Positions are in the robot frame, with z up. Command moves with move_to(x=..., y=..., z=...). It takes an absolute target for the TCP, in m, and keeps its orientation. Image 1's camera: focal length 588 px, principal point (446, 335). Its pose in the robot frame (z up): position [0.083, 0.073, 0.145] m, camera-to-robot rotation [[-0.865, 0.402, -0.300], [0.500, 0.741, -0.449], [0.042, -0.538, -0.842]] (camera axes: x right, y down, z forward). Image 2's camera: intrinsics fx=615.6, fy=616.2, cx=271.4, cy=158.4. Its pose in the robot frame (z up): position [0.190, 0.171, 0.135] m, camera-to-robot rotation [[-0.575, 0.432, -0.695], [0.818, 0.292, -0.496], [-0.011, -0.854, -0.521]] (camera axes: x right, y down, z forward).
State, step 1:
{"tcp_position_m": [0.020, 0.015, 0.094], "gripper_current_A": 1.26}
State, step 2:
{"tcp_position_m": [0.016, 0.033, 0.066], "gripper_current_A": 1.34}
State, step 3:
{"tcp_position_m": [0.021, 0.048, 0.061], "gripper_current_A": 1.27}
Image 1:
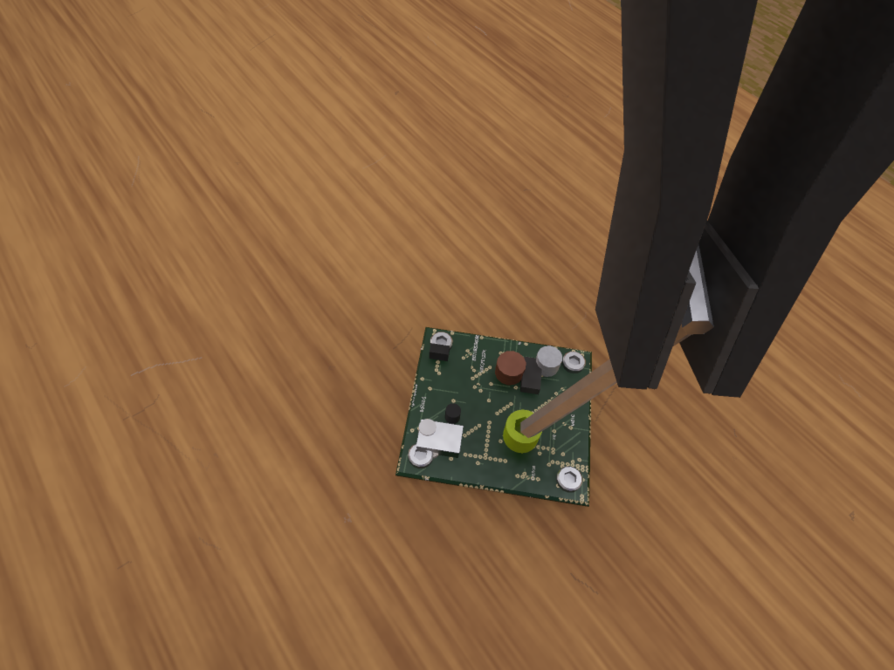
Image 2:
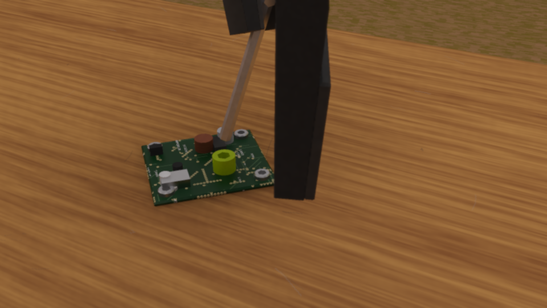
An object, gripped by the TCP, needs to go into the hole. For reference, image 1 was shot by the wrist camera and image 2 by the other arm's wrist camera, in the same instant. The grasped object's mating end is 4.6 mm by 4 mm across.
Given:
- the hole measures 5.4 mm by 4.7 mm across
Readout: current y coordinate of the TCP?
0.048 m
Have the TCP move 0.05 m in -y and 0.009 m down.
move_to(x=0.021, y=-0.002, z=0.052)
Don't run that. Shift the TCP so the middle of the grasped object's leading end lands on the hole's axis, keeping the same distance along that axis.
move_to(x=0.017, y=0.044, z=0.061)
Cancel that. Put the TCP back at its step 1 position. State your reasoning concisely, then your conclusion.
Now at [0.021, 0.048, 0.061]
Move by [-0.001, -0.033, 0.033]
x: 0.021 - 0.001 = 0.020
y: 0.048 - 0.033 = 0.015
z: 0.061 + 0.033 = 0.094
Answer: move_to(x=0.020, y=0.015, z=0.094)
